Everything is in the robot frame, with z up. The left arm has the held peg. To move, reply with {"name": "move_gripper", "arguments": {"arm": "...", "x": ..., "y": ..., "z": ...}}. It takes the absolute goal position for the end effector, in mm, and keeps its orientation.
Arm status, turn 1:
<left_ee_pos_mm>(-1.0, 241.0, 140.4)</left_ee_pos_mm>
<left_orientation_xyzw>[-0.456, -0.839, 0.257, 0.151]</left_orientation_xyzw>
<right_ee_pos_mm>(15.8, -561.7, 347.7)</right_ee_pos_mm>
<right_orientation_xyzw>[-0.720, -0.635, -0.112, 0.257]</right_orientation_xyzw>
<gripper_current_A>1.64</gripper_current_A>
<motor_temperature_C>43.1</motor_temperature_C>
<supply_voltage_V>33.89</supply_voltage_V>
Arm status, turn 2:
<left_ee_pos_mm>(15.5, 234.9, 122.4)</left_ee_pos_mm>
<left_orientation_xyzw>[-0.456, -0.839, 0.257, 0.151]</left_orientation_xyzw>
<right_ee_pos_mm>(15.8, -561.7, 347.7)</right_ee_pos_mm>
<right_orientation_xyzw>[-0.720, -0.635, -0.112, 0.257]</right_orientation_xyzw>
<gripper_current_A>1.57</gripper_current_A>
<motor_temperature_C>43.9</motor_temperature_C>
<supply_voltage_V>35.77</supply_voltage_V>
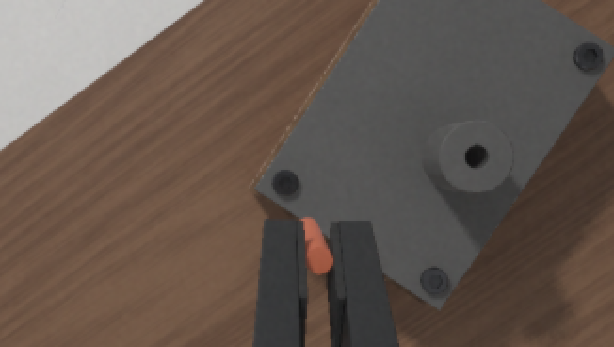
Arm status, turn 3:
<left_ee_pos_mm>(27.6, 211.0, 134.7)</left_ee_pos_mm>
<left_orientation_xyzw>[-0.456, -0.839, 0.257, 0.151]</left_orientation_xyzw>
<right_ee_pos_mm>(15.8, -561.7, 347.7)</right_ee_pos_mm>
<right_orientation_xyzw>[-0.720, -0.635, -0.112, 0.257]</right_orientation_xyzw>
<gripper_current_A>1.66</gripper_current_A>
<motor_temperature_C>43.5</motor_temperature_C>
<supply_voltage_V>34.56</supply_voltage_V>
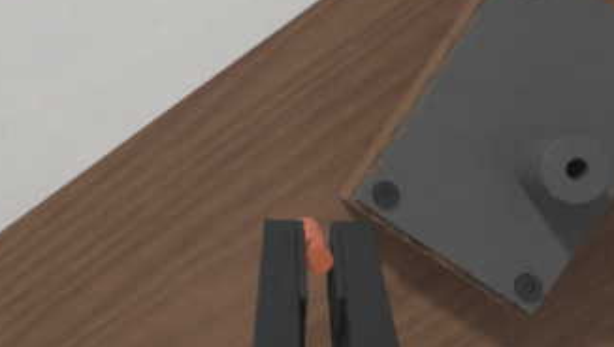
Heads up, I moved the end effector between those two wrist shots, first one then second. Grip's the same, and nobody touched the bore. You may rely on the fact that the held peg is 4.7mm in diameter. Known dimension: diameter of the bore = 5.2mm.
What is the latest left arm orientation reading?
[-0.456, -0.839, 0.257, 0.151]

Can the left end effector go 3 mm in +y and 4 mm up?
{"name": "move_gripper", "arguments": {"arm": "left", "x": 27.6, "y": 214.0, "z": 138.7}}
